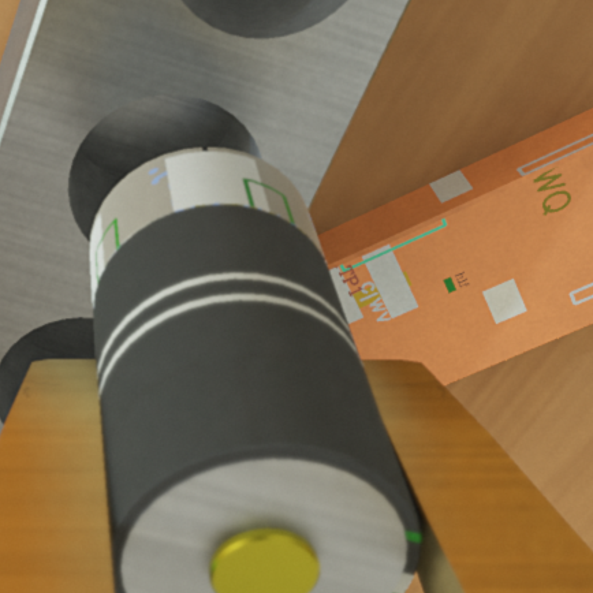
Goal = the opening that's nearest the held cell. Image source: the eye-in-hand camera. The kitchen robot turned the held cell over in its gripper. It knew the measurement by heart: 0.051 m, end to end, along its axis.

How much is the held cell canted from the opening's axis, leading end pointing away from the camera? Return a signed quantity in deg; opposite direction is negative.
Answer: -3
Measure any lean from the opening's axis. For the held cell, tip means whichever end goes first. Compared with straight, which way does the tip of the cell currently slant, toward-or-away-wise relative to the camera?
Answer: Toward the camera
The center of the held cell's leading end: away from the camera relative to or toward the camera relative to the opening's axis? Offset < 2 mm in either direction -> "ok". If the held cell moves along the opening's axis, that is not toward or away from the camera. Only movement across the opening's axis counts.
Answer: Toward
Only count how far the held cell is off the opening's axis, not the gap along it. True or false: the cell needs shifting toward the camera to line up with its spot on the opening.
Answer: False
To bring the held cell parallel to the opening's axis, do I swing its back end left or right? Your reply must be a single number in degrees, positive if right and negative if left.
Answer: 1
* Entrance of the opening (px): (166, 187)
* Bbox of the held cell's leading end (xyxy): [90, 146, 310, 332]
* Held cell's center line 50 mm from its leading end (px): (263, 565)
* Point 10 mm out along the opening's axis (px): (173, 220)
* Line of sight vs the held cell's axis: 33°
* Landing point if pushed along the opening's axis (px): (180, 161)
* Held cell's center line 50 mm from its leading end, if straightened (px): (269, 537)
